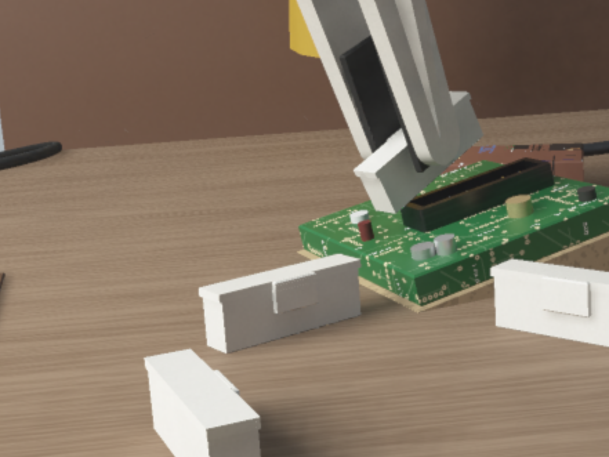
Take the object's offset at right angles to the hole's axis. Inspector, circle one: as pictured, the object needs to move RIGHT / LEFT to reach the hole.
Right
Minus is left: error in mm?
-11.7 mm
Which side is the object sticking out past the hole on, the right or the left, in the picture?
left
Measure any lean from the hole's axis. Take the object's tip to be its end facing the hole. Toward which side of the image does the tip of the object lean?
Right
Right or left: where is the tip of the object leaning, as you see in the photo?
right
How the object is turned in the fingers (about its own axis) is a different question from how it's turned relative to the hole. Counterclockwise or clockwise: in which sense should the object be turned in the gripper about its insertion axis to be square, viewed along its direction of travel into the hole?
Counterclockwise
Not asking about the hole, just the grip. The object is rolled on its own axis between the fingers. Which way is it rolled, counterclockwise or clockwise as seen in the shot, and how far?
Clockwise, 9°
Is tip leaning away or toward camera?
away
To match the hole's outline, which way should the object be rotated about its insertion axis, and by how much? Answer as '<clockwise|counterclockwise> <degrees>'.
clockwise 13
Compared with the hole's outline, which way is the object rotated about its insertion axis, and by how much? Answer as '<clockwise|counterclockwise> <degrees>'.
counterclockwise 13
